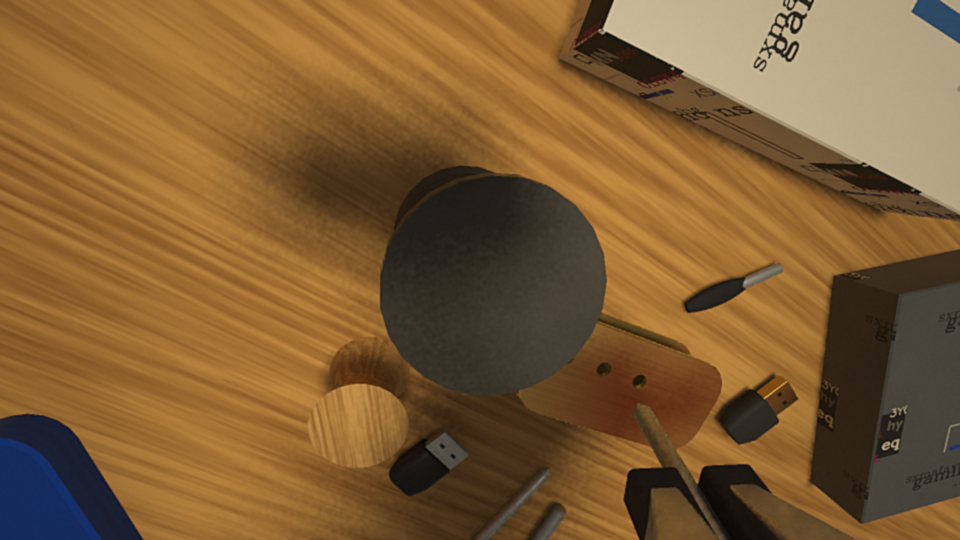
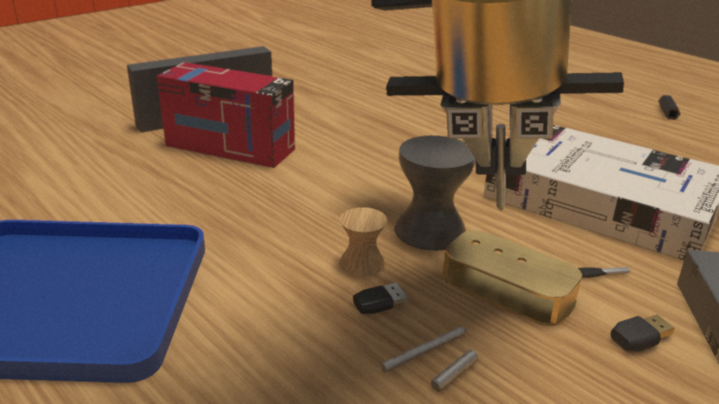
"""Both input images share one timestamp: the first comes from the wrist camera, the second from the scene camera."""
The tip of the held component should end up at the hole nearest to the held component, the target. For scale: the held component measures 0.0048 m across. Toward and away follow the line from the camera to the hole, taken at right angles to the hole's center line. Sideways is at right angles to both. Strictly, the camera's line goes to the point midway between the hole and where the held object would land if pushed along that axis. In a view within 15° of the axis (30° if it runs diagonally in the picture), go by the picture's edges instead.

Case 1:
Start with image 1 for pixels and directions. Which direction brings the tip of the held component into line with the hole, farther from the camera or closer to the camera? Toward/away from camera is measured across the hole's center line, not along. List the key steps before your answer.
Image 1: leading end at (638, 405), hole at (604, 369)
Image 2: leading end at (500, 210), hole at (498, 251)
Let g be the gap along the axis, d the offset away from image 1's camera, and s the offset to the right in image 1
s ≈ 0.7 mm
In image 1 it looks 12.5 mm out along the axis: 0.62 g + 0.78 d = 12.5
In image 2 it looks 22.2 mm out along the axis: 0.84 g - 0.4 d + 0.35 s = 22.2
Solving: g = 24.5 mm, d = -3.4 mm
Final answer: Farther
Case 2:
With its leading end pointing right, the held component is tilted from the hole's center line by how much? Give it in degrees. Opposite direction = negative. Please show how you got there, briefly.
Leading end at (638, 405)
10 mm back along its center line: (654, 432)
If it were straight, that would be at (659, 429)
The difference has a component of 6.2 px left
At about 4.08 px/mm, that's 6.2 / 4.08 = 1.5 mm
Its back end leans asin(1.5 / 10) = 9° that way, so its leading end points right
Final answer: 9
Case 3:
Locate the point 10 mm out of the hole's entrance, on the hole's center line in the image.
(618, 385)
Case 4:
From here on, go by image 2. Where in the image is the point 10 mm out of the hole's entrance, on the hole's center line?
(500, 235)
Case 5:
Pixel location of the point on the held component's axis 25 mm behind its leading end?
(500, 171)
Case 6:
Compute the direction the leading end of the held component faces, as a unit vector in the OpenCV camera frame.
[0.11, 0.83, 0.55]
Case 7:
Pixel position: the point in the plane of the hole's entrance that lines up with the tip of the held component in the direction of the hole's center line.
(495, 247)
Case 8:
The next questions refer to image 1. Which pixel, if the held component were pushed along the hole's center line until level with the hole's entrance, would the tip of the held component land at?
(599, 361)
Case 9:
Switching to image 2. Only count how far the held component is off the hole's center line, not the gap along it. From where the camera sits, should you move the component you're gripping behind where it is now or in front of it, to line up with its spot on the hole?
In front
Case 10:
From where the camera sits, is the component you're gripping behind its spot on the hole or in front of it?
Behind
